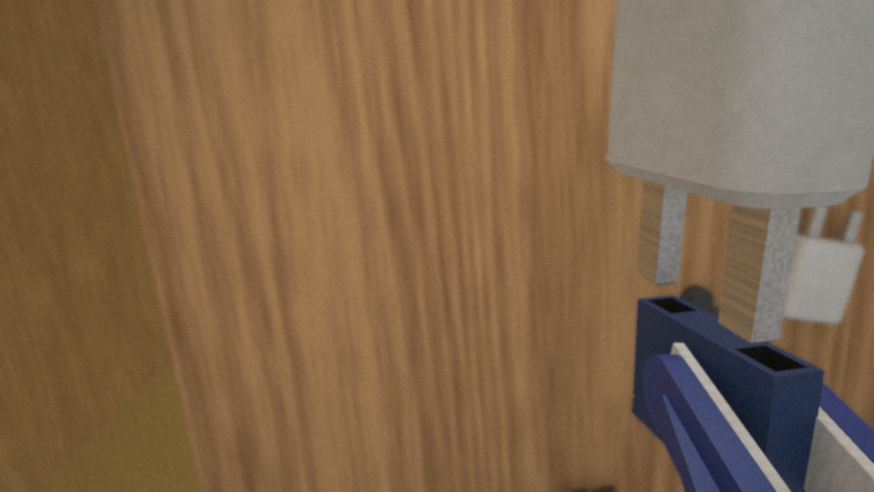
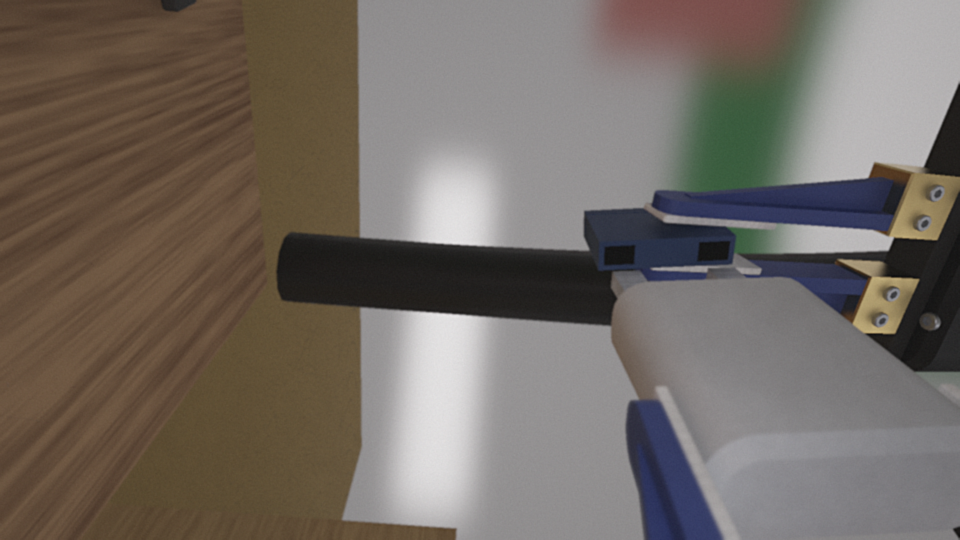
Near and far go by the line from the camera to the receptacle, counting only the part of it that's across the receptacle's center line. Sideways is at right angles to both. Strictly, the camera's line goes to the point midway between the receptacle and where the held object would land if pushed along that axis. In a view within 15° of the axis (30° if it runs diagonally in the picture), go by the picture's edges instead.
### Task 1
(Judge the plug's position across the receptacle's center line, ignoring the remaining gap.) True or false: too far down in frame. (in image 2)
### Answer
True

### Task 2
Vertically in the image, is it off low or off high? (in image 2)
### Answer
Low

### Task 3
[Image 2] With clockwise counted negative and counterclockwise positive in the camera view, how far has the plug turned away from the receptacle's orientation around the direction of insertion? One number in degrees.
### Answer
-2°

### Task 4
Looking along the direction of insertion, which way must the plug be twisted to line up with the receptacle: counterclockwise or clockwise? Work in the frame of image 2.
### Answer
counterclockwise

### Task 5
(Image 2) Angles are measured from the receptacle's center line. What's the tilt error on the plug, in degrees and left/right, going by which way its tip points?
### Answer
3° left

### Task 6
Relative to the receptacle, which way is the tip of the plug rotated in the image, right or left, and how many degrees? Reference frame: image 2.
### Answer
Left, 3 degrees
